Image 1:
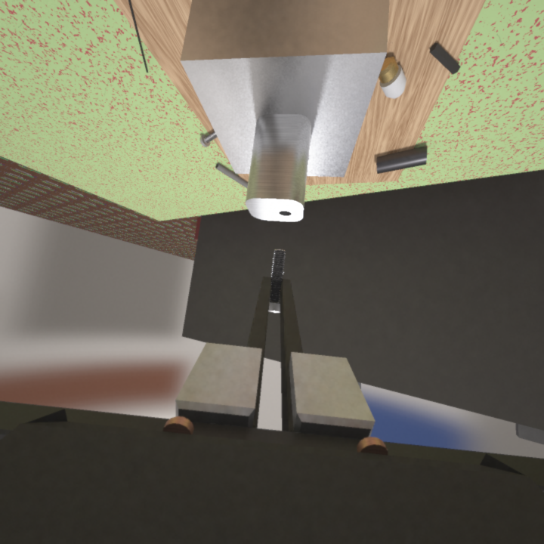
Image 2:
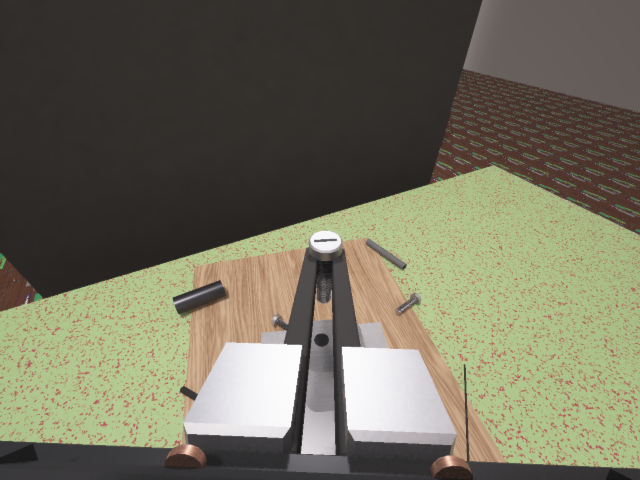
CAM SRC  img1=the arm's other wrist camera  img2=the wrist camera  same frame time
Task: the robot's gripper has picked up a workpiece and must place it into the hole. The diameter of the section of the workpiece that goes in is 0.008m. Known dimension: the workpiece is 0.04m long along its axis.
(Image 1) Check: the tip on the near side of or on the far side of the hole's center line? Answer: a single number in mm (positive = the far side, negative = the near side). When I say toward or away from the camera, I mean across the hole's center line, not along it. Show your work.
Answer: Image 1: tip at [279, 250], hole at [285, 213]
Image 2: tip at [323, 298], hole at [321, 339]
Let g be the gap along the axis, d the offset away from image 1's camera, and s the offset to the right in image 1
s ≈ -0.7 mm
In image 1 it looks 24.1 mm out along the axis: 0.92 g + 0.4 d = 24.1
In image 2 it looks 21.2 mm out along the axis: 0.52 g + 0.86 d - 0.02 s = 21.2
Solving: g = 21.0 mm, d = 11.9 mm
=> 11.9
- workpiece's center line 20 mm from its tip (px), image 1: [276, 280]
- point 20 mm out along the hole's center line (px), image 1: [281, 244]
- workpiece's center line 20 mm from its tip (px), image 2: [324, 272]
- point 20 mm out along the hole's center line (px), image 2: [322, 318]
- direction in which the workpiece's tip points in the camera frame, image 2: [-0.02, 0.76, 0.65]
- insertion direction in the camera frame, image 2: [-0.02, 0.76, 0.65]
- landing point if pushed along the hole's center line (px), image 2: [322, 321]
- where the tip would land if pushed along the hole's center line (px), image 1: [283, 220]
